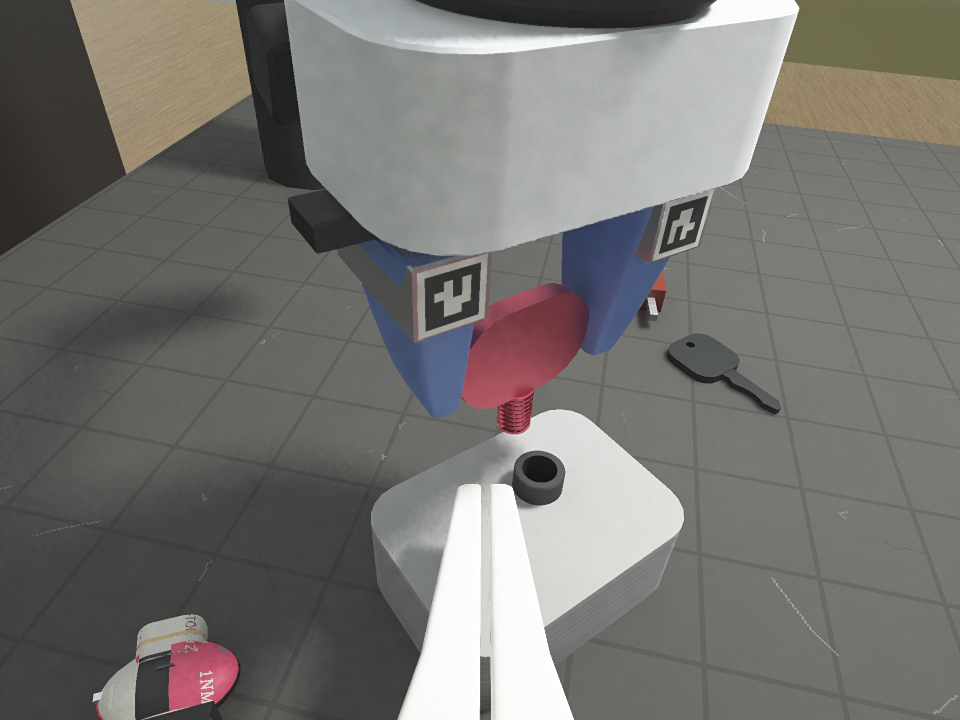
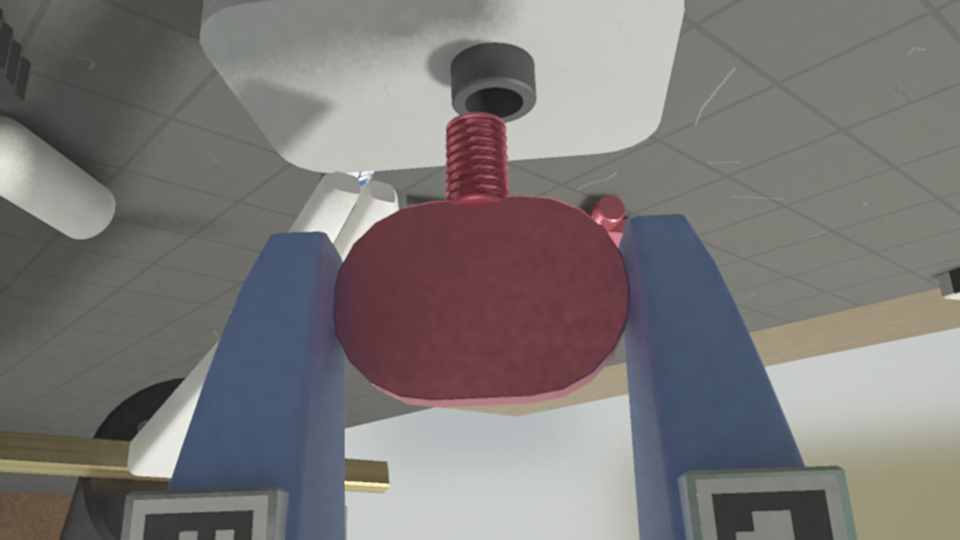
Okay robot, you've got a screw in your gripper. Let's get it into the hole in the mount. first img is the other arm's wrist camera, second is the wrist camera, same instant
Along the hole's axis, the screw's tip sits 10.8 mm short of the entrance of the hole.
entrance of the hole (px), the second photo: [494, 103]
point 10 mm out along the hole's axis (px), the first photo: [543, 445]
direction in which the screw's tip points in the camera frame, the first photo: [-0.04, 0.76, 0.65]
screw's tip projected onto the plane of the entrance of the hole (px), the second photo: [473, 68]
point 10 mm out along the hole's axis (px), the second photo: [496, 154]
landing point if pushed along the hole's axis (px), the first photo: [510, 448]
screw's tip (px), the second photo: [475, 127]
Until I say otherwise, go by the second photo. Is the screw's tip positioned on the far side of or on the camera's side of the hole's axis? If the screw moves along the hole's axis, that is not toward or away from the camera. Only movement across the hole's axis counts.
camera's side
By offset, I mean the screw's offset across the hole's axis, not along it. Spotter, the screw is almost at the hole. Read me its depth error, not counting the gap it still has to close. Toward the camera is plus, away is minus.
+10.8 mm
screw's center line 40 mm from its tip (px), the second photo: [482, 376]
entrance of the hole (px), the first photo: [539, 468]
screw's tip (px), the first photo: [513, 423]
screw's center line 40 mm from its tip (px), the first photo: [523, 310]
